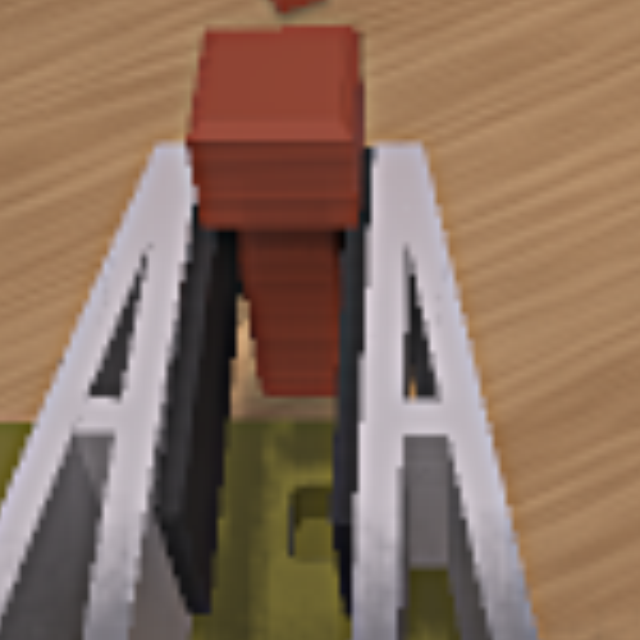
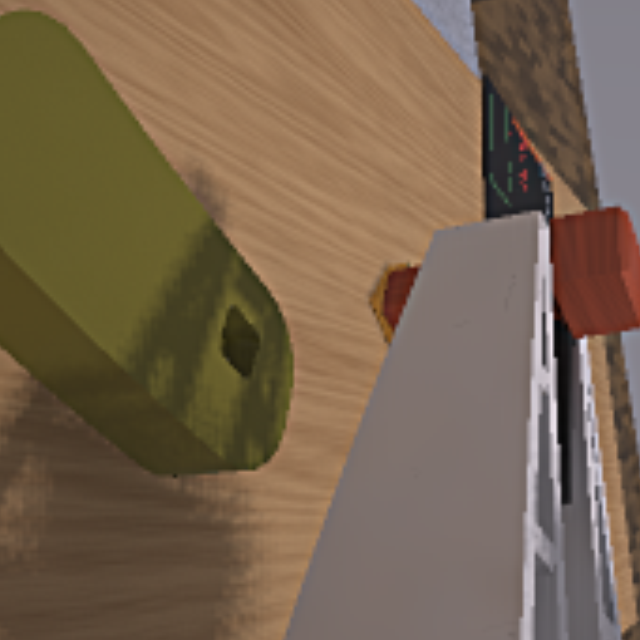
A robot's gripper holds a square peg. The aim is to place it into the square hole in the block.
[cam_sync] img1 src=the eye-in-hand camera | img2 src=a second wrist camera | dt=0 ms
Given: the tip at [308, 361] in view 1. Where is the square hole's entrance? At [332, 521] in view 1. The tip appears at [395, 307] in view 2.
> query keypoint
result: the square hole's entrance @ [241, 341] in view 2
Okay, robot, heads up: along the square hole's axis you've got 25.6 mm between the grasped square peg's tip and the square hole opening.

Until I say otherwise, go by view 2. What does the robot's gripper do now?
Shift the square peg 1 mm toward the bottom of the picture. Then slide it straight in.
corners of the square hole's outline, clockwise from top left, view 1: [290, 483], [377, 482], [377, 559], [287, 560]
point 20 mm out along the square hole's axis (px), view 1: [318, 405]
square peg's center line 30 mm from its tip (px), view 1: [278, 105]
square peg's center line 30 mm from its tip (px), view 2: [613, 270]
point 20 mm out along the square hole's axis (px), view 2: [359, 320]
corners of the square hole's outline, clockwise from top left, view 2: [232, 300], [262, 335], [250, 382], [218, 349]
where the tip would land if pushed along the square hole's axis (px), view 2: [240, 335]
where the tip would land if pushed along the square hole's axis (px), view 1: [328, 514]
